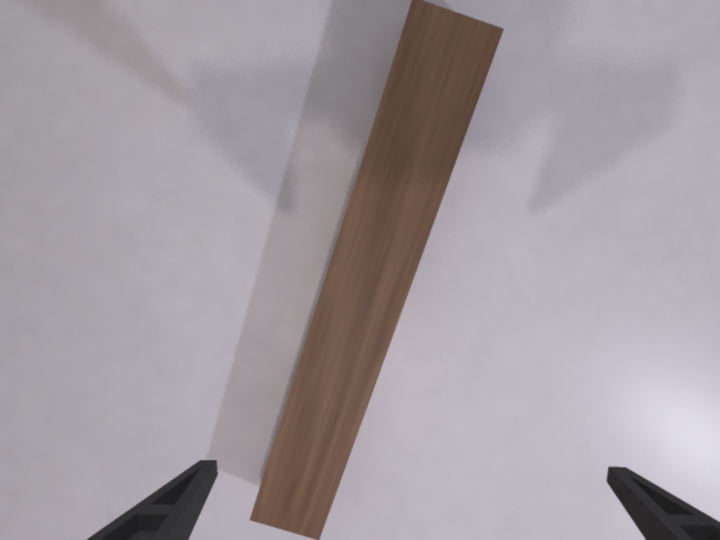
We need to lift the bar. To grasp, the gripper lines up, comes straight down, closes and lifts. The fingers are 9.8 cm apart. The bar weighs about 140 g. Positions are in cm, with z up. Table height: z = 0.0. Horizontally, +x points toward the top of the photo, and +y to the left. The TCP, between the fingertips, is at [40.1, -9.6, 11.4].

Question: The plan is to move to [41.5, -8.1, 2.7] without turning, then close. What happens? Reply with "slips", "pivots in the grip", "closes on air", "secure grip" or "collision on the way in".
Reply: closes on air

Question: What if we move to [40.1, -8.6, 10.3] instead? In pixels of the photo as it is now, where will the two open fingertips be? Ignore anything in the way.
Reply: [198, 440] and [550, 445]

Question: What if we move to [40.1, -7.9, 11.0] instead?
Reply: [159, 456] and [533, 462]

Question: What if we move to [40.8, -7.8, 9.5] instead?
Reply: [179, 402] and [514, 406]

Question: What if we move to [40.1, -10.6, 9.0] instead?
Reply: [278, 416] and [599, 421]
